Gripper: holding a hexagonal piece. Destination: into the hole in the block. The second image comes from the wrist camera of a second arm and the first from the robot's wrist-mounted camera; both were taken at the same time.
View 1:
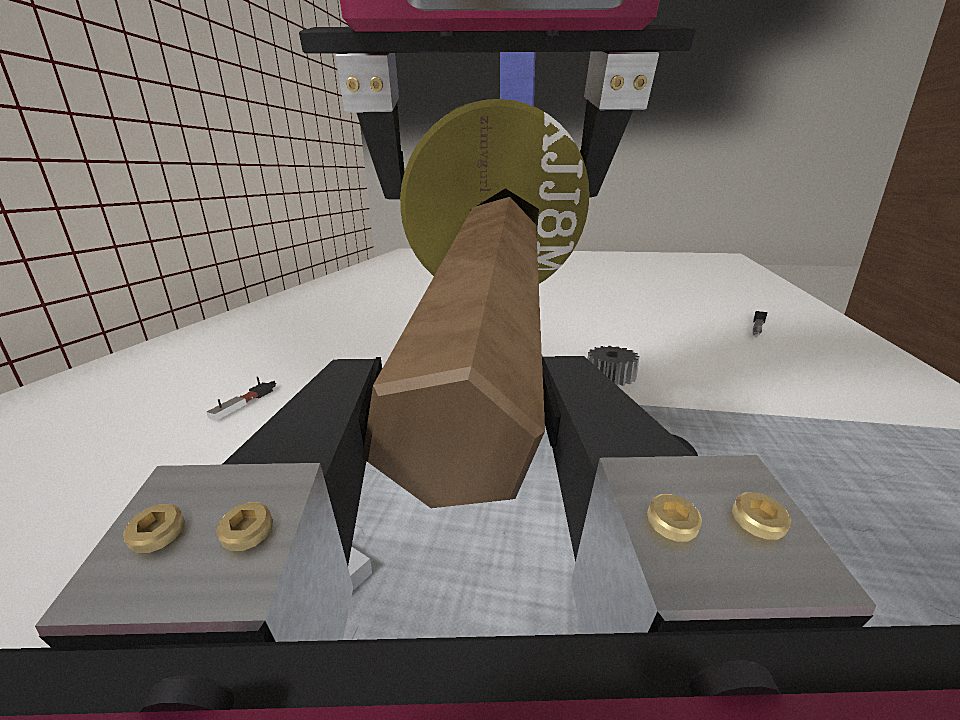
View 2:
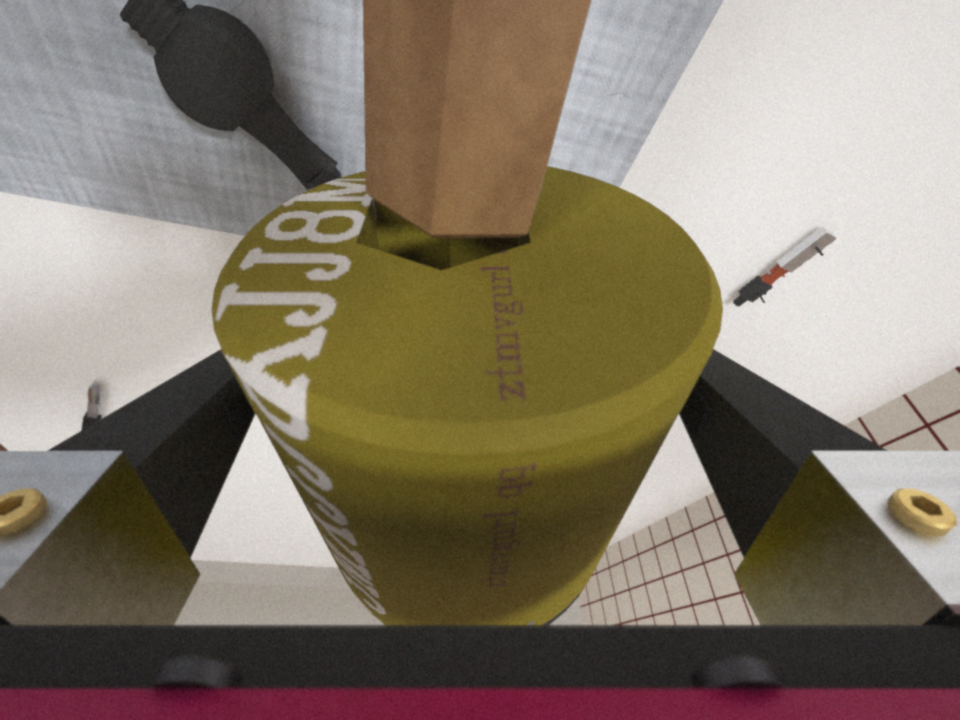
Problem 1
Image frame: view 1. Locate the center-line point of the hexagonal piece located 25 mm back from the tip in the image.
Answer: (494,252)
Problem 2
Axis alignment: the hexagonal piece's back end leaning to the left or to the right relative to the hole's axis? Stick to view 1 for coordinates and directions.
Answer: left
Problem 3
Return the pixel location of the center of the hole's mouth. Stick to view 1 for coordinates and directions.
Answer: (503,229)
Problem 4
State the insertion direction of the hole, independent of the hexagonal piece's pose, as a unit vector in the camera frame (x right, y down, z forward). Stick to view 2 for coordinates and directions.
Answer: [0.00, 0.71, 0.70]
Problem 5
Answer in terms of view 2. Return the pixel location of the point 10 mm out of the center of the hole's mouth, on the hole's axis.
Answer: (442,154)
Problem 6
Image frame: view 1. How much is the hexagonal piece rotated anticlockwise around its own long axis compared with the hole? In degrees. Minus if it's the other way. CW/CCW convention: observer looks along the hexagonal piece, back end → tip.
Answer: -14
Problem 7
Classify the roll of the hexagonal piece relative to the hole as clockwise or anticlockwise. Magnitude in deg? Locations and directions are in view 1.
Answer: 14° clockwise
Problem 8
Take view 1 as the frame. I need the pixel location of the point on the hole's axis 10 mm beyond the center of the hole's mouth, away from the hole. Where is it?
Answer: (506,236)
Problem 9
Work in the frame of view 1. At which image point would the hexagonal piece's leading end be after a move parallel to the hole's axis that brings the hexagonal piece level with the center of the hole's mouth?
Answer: (498,232)
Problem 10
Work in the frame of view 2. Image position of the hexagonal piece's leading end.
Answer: (456,202)
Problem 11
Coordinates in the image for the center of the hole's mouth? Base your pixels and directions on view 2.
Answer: (445,219)
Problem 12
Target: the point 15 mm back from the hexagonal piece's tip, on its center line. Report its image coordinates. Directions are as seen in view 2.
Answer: (471,96)
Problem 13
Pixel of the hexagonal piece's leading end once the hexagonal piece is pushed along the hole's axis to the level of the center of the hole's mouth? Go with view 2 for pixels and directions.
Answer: (457,216)
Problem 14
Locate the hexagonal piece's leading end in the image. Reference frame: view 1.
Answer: (499,234)
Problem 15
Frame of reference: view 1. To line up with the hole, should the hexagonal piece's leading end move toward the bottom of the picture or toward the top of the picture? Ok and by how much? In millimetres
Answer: 1 mm up
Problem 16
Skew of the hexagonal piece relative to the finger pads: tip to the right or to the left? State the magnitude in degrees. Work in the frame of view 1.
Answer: 8° right
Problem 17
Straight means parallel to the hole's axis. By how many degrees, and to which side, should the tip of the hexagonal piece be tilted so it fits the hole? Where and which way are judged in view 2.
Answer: 8° to the right
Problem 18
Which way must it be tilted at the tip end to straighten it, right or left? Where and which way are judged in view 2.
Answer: right
